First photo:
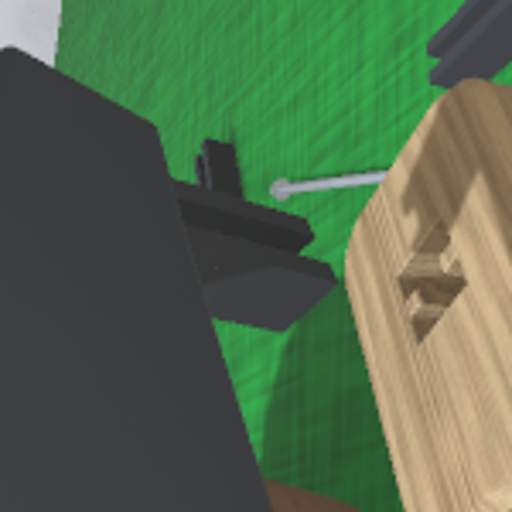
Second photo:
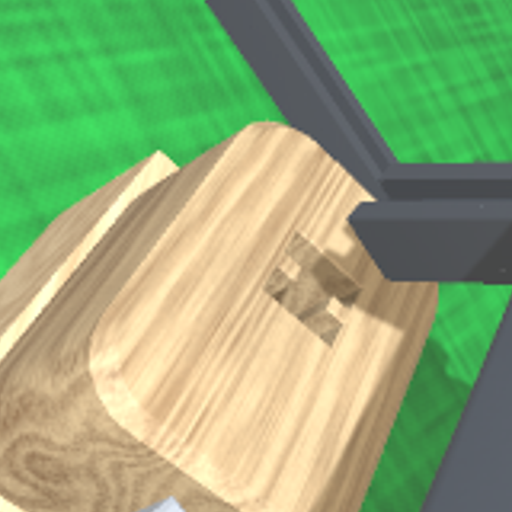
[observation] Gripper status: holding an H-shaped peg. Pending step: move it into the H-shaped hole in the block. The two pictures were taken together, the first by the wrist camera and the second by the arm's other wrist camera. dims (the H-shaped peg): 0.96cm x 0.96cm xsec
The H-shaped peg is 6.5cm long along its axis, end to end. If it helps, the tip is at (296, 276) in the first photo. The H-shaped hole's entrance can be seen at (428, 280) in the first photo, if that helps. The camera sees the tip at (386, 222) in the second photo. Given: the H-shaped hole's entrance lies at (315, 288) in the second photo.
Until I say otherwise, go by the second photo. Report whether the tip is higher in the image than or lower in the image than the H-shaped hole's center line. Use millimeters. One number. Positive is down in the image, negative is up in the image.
-3.0
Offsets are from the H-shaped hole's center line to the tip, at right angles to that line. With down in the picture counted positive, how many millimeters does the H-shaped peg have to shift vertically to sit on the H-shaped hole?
3.0 mm
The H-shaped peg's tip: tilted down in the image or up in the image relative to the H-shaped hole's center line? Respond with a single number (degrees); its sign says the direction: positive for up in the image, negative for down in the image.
22
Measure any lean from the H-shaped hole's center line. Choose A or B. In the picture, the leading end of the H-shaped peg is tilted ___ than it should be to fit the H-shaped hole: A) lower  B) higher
B
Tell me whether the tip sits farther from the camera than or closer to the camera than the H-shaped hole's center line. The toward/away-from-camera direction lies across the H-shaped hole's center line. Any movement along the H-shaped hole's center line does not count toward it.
Closer
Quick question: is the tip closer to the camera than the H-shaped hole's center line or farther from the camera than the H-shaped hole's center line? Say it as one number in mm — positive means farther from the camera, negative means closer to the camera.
-1.5
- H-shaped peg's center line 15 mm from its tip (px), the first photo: (202, 252)
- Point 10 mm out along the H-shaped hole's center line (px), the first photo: (350, 264)
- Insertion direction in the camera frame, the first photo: [0.96, 0.19, 0.20]
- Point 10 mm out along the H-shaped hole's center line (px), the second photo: (374, 257)
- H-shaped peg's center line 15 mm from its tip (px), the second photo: (493, 223)
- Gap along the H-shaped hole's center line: 15.2 mm
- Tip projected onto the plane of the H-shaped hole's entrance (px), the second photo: (295, 271)
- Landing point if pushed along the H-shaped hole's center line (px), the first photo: (415, 299)
